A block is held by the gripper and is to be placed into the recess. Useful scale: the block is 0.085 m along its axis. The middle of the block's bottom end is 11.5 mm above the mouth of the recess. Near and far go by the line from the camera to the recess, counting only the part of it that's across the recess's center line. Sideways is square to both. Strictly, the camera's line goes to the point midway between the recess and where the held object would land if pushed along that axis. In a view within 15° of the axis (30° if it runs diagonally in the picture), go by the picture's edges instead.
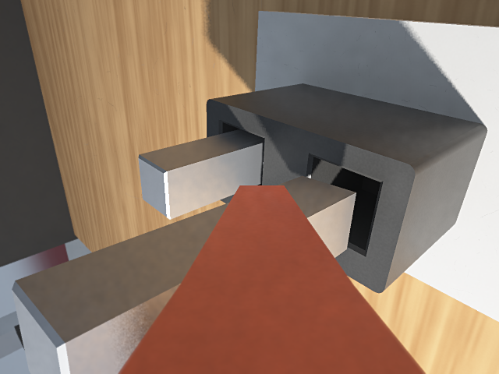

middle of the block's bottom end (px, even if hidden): (325, 211)
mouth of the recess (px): (336, 203)
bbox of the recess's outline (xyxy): [303, 157, 378, 252]
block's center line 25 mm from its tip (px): (277, 236)
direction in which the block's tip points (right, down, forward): [0.67, -0.23, 0.71]
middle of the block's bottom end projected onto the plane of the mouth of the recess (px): (345, 200)
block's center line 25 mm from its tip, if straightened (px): (272, 240)

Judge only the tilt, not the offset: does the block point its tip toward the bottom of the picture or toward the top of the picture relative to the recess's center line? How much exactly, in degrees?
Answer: 1 degree down

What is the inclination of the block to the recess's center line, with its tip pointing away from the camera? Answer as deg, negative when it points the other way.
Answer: 6

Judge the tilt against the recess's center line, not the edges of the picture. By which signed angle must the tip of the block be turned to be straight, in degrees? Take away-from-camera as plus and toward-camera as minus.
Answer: -6°

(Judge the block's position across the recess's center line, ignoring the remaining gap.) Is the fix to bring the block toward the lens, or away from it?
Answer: Away from the lens, 4.3 mm.

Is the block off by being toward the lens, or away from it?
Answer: Toward the lens, 4.3 mm.
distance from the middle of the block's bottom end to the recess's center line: 0.43 cm
